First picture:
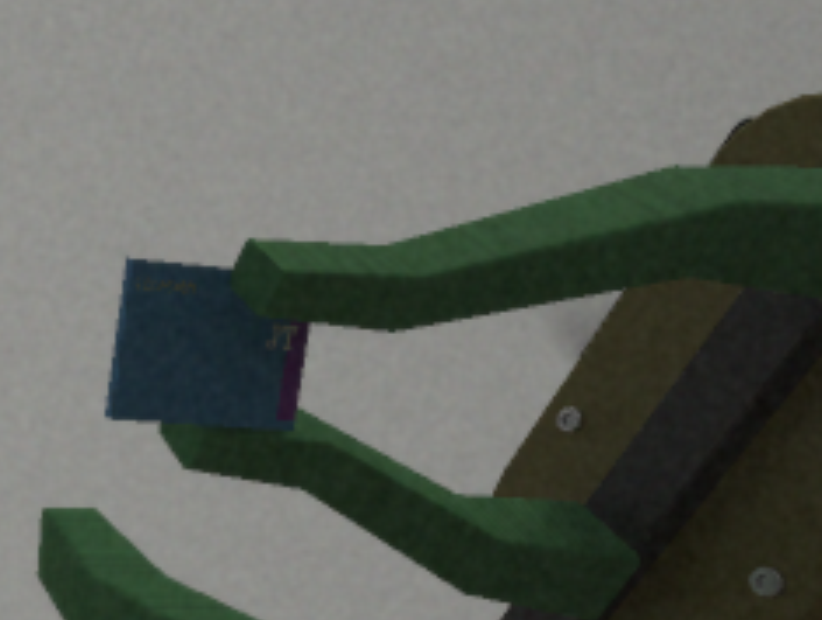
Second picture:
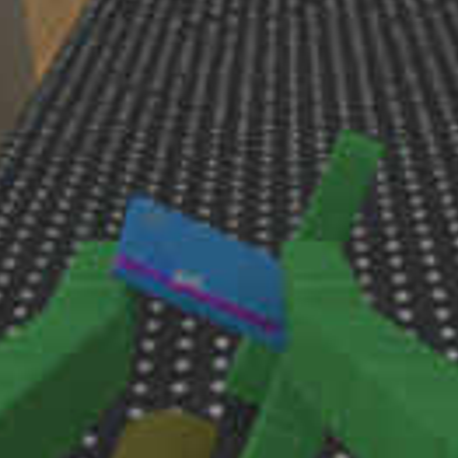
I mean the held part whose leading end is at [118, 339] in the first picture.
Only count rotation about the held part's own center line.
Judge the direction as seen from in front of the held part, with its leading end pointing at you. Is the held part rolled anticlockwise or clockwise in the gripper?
anticlockwise
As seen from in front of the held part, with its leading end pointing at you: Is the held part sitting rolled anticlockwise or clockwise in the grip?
anticlockwise
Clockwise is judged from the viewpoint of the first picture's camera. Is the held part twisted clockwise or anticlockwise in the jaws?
anticlockwise
